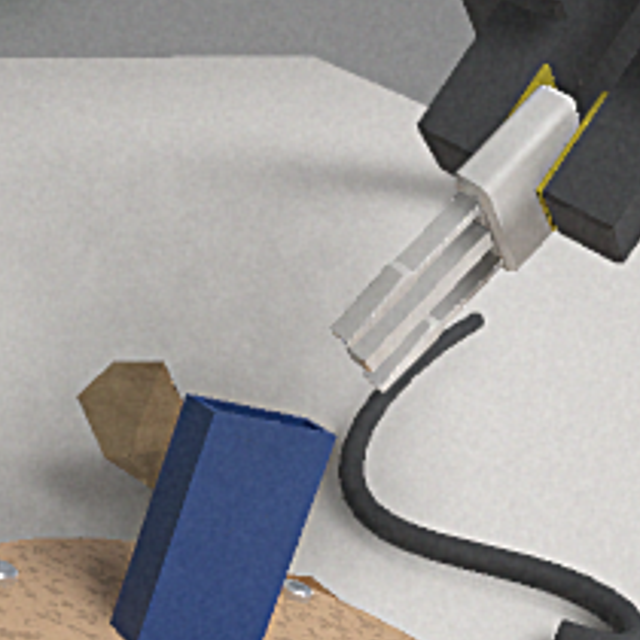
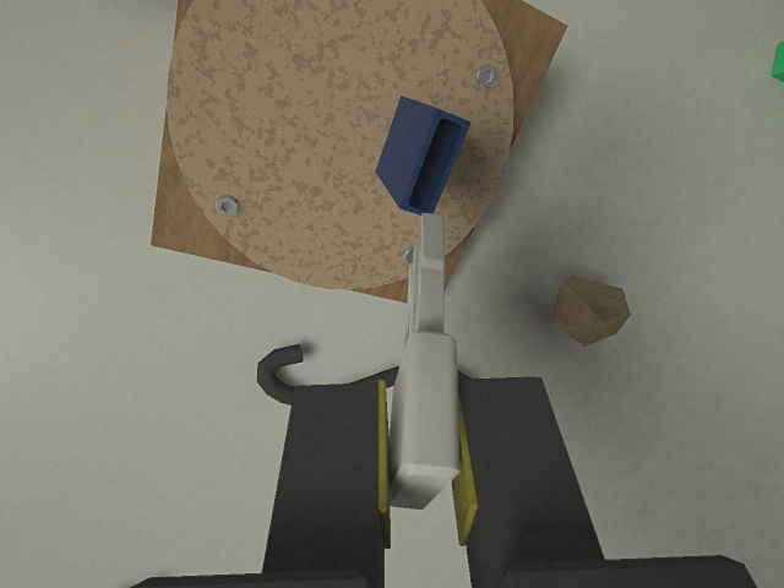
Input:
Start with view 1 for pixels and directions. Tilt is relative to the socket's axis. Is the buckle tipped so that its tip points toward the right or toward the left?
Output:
Its tip points toward the left.
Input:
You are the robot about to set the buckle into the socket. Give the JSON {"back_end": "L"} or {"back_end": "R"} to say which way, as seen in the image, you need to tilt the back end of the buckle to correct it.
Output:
{"back_end": "L"}
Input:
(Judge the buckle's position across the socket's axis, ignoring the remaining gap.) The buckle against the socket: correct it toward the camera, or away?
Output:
toward the camera
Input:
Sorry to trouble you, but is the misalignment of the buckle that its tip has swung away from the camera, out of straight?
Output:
No
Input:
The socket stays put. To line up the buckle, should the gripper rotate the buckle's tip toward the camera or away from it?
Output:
Rotate the tip 12.9° away from the camera.
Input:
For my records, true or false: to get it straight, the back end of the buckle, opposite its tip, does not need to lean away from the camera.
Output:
True
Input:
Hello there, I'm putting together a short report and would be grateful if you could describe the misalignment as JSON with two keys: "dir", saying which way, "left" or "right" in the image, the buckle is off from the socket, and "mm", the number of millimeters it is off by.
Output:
{"dir": "right", "mm": 10.7}
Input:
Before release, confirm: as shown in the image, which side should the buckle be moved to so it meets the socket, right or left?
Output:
Left
